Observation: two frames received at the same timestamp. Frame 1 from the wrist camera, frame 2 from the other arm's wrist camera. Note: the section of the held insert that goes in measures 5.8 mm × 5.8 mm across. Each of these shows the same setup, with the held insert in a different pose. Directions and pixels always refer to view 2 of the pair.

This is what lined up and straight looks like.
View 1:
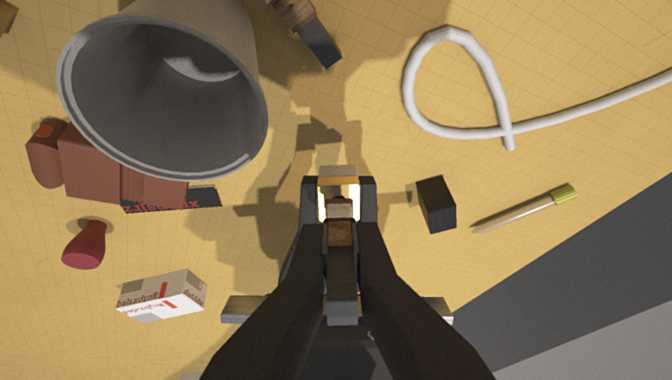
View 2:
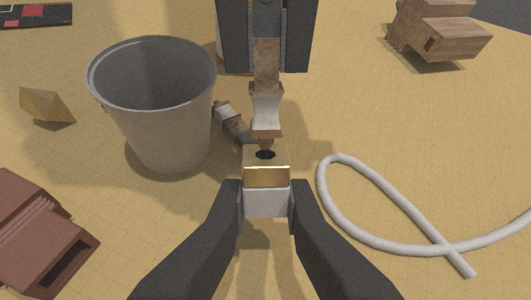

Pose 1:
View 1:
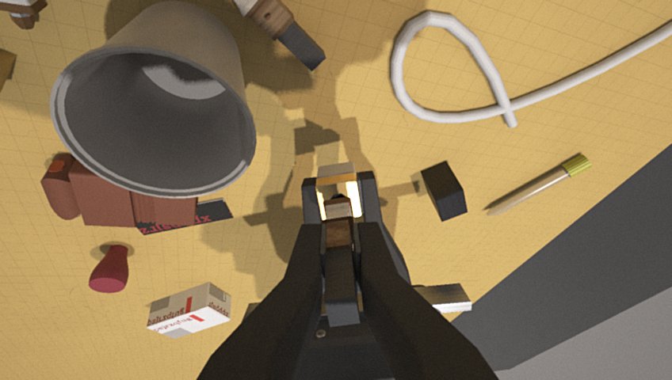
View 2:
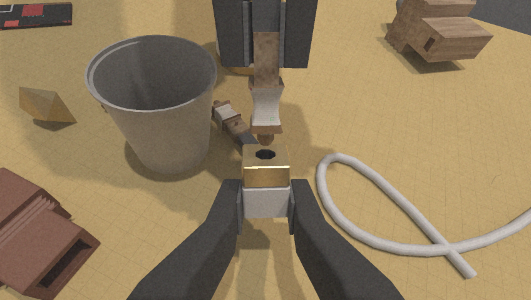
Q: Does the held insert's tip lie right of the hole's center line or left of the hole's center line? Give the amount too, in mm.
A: 0.0 mm
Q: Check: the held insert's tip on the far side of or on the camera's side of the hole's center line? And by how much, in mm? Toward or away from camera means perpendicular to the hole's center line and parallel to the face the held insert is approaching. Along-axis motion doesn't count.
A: 0.1 mm to the camera's side
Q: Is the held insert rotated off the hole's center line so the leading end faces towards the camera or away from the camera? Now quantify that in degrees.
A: 0.0 degrees
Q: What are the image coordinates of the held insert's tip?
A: [265, 143]
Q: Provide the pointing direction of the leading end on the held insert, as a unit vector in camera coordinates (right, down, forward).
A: [0.00, 0.87, 0.49]
